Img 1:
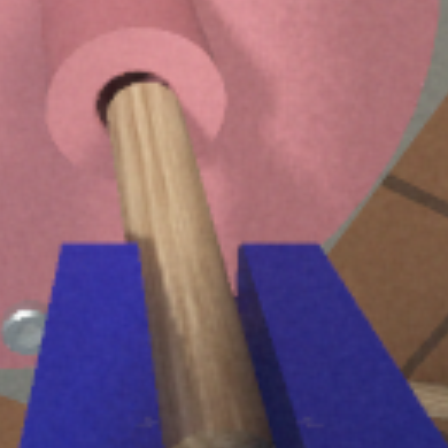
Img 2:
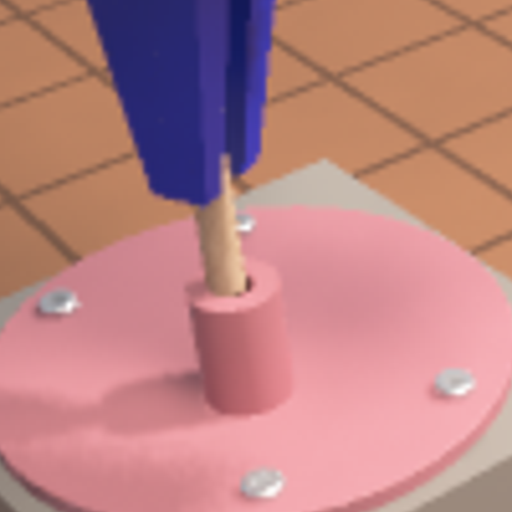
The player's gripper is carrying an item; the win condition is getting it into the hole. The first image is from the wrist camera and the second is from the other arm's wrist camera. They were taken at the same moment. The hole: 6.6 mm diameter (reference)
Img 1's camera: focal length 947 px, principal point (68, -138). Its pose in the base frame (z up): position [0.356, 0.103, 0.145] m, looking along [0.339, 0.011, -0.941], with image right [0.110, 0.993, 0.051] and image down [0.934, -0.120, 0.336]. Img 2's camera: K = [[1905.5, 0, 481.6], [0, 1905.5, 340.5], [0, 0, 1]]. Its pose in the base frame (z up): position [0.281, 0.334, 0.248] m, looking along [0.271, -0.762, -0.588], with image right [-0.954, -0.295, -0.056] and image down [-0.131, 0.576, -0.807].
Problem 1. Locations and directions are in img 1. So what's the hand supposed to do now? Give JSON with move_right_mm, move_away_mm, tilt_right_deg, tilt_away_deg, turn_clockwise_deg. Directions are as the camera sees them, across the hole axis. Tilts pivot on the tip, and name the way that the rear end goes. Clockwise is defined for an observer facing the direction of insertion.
{"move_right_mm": -0.6, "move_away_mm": -0.8, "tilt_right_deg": 0, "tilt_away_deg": 0, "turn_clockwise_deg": 0}
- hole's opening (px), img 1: (136, 107)
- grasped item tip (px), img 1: (144, 114)
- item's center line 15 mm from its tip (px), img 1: (171, 241)
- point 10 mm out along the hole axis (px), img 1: (151, 185)
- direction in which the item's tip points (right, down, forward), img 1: [-0.05, -0.34, 0.94]
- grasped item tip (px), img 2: (226, 285)
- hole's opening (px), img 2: (232, 284)
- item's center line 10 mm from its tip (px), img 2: (218, 233)
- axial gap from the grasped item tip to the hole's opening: 0 mm
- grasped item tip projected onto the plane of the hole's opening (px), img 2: (226, 286)
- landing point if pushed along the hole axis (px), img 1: (144, 113)

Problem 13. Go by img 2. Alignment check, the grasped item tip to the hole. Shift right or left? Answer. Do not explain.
right
